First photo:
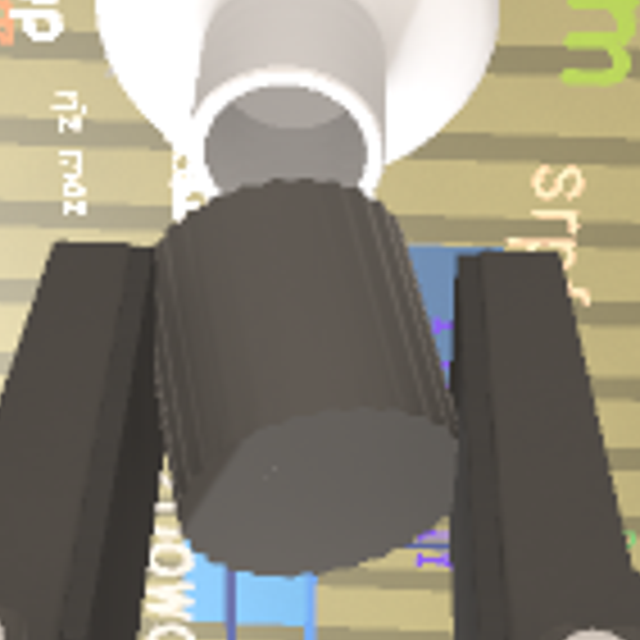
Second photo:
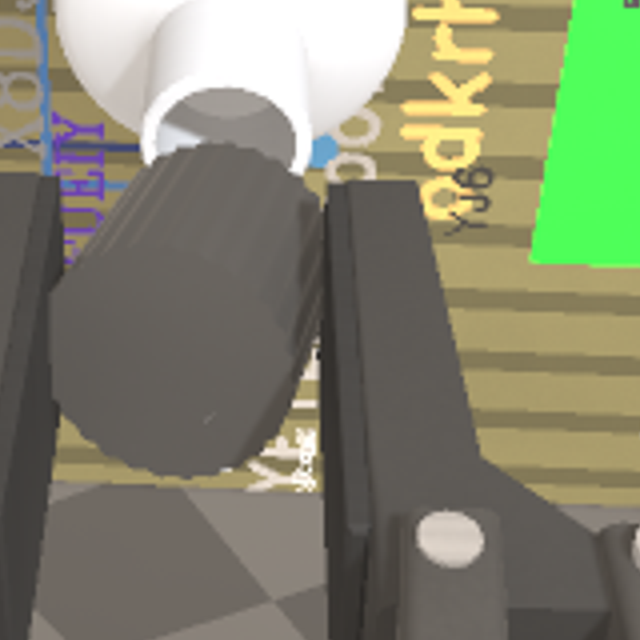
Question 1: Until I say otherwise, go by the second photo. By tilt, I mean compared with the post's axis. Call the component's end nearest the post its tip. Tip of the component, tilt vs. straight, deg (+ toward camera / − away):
-13.1°

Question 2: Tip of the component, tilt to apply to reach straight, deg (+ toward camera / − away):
13.1°

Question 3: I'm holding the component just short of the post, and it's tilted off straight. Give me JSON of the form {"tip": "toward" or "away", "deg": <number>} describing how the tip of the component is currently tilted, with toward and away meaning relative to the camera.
{"tip": "away", "deg": 13.1}

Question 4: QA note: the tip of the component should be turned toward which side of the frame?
Left

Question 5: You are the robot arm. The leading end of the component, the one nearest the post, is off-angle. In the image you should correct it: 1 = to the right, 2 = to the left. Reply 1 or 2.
2
